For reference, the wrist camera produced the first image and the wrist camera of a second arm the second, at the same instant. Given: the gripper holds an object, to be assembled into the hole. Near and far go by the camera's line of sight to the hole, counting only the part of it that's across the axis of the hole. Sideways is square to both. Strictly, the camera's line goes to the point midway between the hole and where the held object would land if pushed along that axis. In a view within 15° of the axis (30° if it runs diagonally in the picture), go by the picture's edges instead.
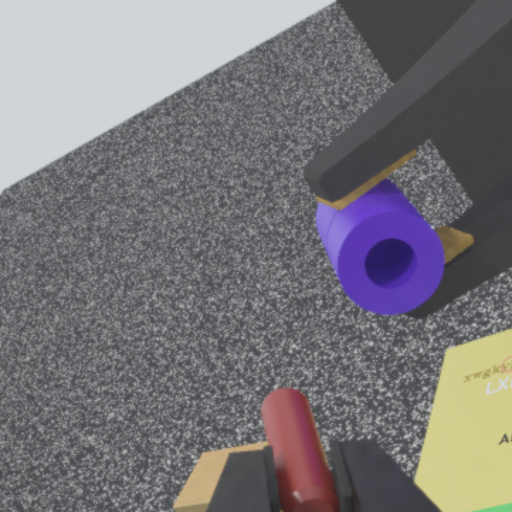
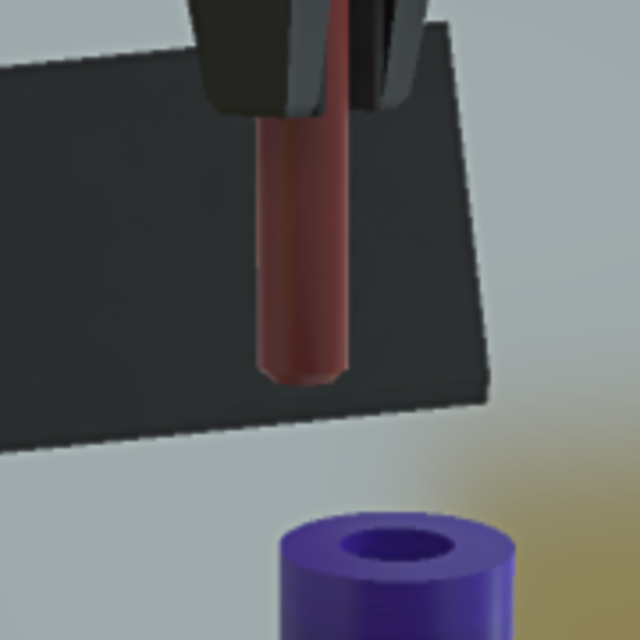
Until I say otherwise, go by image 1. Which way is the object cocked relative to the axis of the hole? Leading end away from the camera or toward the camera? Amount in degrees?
0°

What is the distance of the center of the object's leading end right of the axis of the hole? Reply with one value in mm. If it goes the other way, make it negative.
-24.2

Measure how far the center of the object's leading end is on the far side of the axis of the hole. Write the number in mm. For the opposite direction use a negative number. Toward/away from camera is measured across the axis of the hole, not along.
+14.6

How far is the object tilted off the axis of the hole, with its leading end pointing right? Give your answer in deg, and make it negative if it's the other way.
-1
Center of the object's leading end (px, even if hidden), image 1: (285, 407)
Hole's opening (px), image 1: (390, 263)
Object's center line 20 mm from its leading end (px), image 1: (299, 463)
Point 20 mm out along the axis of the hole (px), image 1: (415, 302)
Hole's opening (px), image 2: (397, 544)
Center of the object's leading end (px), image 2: (303, 378)
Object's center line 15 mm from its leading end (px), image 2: (302, 206)
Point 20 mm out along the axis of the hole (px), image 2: (400, 277)
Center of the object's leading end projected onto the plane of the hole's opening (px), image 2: (303, 452)
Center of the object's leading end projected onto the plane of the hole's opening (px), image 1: (281, 390)
